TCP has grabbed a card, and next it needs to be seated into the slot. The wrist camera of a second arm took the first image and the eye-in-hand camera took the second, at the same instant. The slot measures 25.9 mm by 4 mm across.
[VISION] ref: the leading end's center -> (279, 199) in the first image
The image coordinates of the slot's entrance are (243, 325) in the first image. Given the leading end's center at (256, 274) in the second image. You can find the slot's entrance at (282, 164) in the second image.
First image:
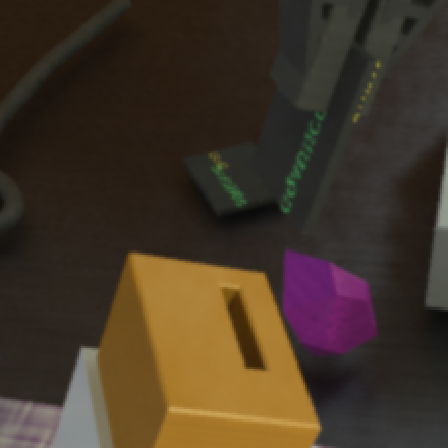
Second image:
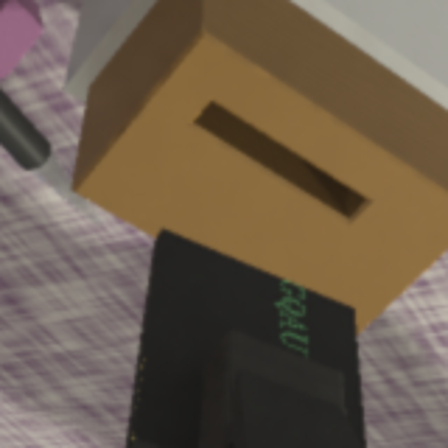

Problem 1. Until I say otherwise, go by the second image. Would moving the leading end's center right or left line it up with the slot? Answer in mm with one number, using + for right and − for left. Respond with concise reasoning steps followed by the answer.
Leading end at (256, 274), slot at (282, 164)
Gap along the axis ≈ 25.4 mm
Pushed straight in, it lands at (250, 148)
Its miss has a component of 31.3 px left
Scale that way ≈ 7.73 px/mm
Offset = 31.3 / 7.73 = 4.0 mm
Answer: 4.0
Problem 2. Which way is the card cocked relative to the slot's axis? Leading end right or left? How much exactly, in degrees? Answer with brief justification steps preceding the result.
Leading end at (256, 274)
10 mm back along its center line: (255, 332)
If it were straight, that would be at (259, 335)
The difference has a component of 4.3 px left
At about 9.57 px/mm, that's 4.3 / 9.57 = 0.4 mm
Its tail end leans asin(0.4 / 10) = 2° that way, so its leading end points right
Answer: Right, 2°
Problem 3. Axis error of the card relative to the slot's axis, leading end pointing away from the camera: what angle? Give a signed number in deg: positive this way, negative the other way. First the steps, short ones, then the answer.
Leading end at (256, 274)
10 mm back along its center line: (255, 332)
If it were straight, that would be at (259, 335)
The difference has a component of 2.9 px closer to the camera
At about 7.06 px/mm, that's 2.9 / 7.06 = 0.4 mm
Its tail end leans asin(0.4 / 10) = 2° that way, so its leading end points farther from the camera
Answer: 2
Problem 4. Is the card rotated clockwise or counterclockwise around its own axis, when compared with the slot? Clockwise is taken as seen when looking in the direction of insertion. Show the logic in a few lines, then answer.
Across its leading end, its midline runs from (158, 233) to (350, 313)
Matched to the slot, that would run from (168, 219) to (339, 325)
So it's rolled about 10° counterclockwise
Answer: Counterclockwise
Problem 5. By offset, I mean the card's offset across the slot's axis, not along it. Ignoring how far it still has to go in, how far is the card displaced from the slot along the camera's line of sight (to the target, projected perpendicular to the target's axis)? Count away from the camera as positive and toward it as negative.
-2.7 mm
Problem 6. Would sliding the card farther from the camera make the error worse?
No
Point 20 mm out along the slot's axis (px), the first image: (278, 239)
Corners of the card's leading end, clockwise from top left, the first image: (248, 166), (258, 167), (311, 234), (301, 234)
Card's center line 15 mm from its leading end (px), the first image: (307, 124)
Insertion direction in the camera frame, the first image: [-0.29, 0.69, 0.66]
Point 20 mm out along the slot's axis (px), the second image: (291, 260)
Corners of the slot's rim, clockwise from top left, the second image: (211, 102), (368, 201), (348, 221), (192, 124)
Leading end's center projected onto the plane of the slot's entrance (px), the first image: (235, 309)
